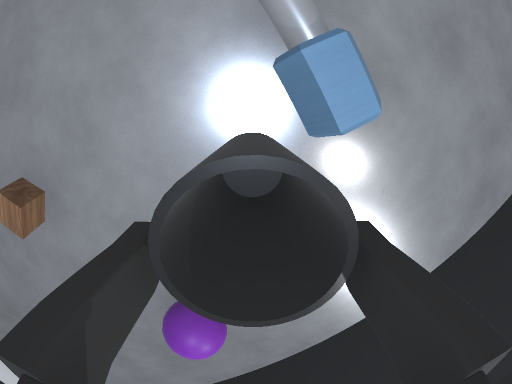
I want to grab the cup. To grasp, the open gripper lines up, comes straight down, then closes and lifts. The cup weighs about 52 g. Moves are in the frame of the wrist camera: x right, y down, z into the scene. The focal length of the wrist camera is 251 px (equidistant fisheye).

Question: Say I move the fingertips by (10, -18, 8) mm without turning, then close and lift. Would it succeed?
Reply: No

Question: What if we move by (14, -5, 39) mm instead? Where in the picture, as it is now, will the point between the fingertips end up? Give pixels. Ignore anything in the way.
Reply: (278, 223)

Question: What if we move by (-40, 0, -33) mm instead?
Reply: (114, 266)

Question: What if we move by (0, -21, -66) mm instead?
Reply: (241, 198)

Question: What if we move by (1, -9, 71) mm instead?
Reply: (254, 211)

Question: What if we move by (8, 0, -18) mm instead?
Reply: (276, 260)

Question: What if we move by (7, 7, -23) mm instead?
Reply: (273, 286)
